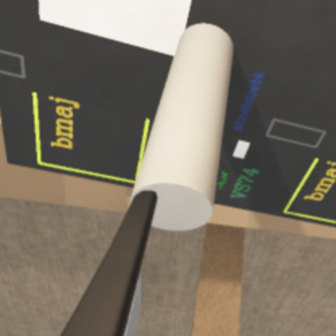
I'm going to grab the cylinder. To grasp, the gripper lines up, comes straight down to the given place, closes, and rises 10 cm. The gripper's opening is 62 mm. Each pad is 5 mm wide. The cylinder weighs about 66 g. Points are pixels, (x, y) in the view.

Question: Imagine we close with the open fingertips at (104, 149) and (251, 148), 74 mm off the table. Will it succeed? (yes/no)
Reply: yes
